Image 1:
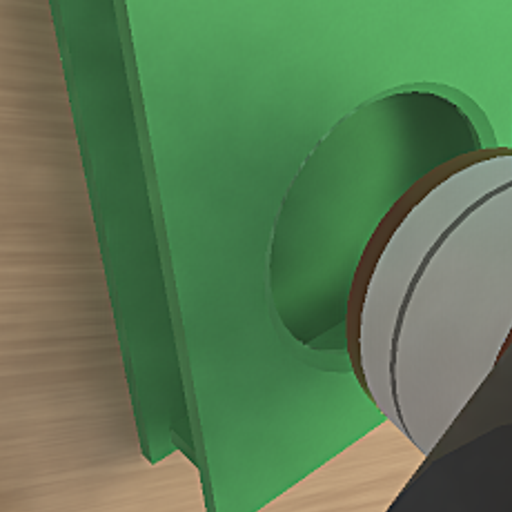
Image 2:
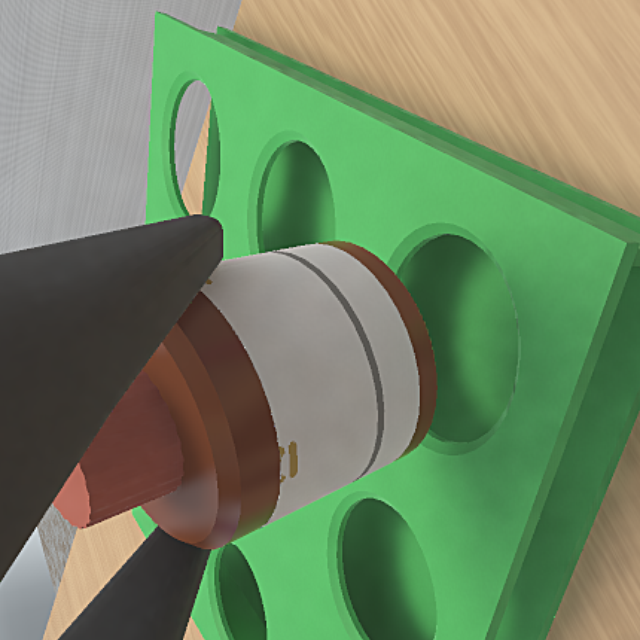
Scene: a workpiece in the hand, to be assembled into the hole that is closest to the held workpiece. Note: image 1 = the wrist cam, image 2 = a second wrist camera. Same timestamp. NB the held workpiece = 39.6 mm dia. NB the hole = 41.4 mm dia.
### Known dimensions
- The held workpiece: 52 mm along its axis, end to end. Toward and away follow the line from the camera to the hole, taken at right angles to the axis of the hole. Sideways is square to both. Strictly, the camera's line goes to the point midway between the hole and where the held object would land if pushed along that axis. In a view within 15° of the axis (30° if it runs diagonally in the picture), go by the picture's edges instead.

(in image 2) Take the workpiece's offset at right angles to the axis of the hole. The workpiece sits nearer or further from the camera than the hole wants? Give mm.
Nearer, 1.5 mm.
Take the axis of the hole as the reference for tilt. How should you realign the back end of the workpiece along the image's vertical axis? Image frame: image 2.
Tilt it up
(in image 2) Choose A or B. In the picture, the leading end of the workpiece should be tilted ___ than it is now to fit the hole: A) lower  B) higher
A
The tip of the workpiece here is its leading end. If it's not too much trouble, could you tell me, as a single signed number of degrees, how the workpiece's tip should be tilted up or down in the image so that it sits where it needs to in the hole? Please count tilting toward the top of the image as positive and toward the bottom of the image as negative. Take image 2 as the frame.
-11°
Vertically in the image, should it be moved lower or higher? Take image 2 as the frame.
Higher
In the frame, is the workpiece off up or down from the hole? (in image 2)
down
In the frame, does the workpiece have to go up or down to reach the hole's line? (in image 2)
It has to go up in the frame.
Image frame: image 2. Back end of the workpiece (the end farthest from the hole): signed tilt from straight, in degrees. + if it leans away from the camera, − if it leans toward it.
-5°
